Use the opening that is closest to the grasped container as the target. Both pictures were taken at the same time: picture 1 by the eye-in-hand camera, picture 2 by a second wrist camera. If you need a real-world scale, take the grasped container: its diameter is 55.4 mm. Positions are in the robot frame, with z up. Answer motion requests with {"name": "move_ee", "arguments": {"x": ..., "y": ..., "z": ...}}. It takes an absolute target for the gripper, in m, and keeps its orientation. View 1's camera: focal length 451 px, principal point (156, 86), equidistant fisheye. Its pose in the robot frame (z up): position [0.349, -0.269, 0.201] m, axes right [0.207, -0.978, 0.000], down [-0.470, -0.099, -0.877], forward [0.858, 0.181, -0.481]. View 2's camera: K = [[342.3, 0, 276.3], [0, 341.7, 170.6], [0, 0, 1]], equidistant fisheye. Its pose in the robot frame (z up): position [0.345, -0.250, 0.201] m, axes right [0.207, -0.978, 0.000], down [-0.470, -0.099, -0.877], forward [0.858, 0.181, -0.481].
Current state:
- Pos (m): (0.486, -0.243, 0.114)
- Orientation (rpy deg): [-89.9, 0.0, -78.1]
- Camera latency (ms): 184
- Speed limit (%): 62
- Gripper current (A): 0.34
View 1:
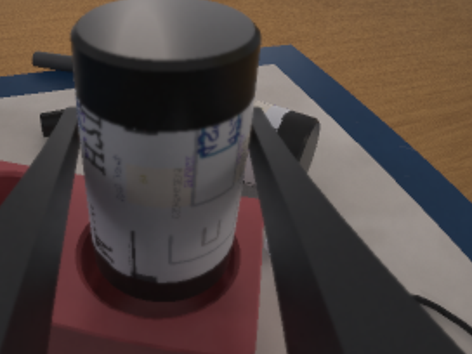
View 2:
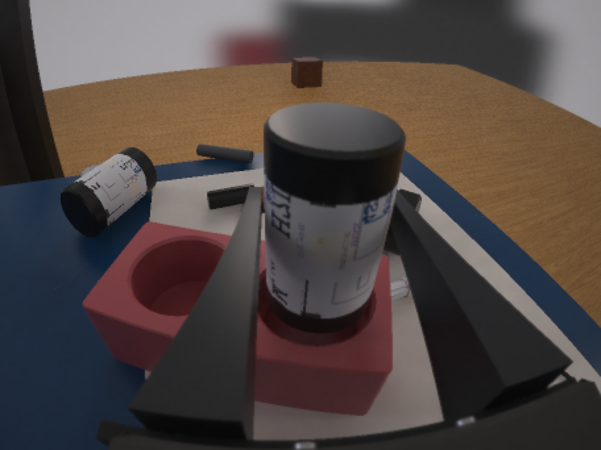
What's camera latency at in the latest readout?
184 ms
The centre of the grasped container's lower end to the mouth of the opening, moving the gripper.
{"name": "move_ee", "arguments": {"x": 0.486, "y": -0.241, "z": 0.113}}
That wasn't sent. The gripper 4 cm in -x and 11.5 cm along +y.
{"name": "move_ee", "arguments": {"x": 0.446, "y": -0.128, "z": 0.114}}
